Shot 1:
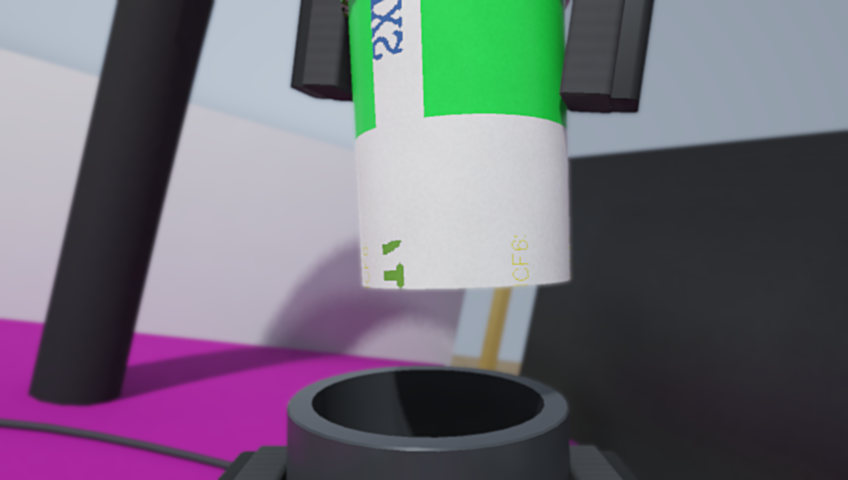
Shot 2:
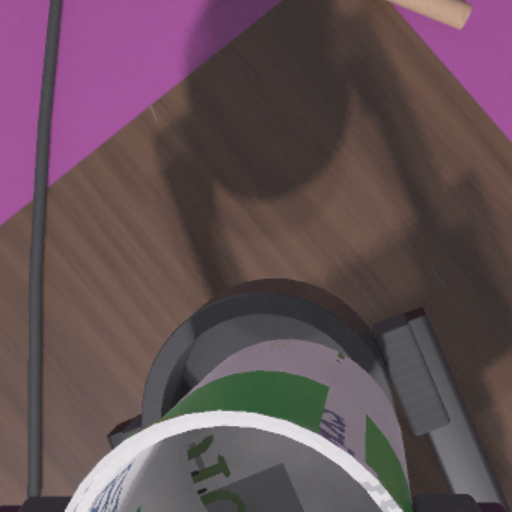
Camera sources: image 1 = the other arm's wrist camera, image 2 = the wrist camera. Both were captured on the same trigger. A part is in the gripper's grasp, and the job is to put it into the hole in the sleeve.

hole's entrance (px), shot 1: [427, 396]
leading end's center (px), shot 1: [464, 281]
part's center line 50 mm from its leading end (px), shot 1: [457, 61]
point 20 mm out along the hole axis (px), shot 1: [427, 307]
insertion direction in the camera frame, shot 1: [0.00, 1.00, -0.01]
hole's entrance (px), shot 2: [265, 421]
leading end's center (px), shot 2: [291, 450]
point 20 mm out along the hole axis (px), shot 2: [255, 449]
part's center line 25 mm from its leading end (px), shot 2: [275, 497]
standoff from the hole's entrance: 26 mm
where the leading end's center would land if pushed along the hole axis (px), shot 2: [299, 414]
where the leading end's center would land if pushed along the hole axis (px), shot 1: [465, 397]

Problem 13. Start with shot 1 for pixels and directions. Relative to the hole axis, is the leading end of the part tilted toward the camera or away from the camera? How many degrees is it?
toward, 1°

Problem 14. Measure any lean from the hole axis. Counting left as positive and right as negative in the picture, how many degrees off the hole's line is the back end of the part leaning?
2°

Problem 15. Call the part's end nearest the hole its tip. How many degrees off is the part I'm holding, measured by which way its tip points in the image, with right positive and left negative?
2°

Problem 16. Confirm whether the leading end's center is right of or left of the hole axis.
right

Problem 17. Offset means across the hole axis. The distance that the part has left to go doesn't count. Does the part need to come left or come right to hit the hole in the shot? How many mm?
Left, 8 mm

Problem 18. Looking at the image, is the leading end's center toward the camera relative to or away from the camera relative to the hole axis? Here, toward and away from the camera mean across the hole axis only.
toward

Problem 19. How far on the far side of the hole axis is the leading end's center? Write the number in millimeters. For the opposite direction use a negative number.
-1
